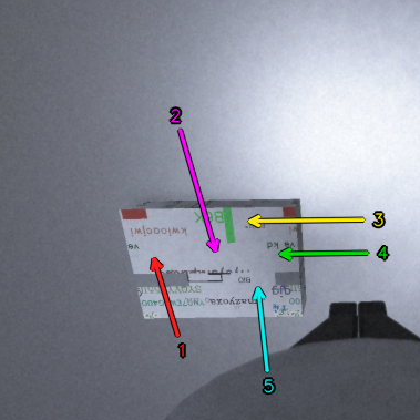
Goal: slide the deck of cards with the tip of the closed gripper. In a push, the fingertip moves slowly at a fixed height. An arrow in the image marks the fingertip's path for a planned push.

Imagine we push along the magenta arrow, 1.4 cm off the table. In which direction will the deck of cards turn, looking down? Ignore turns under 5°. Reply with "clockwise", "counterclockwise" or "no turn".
no turn
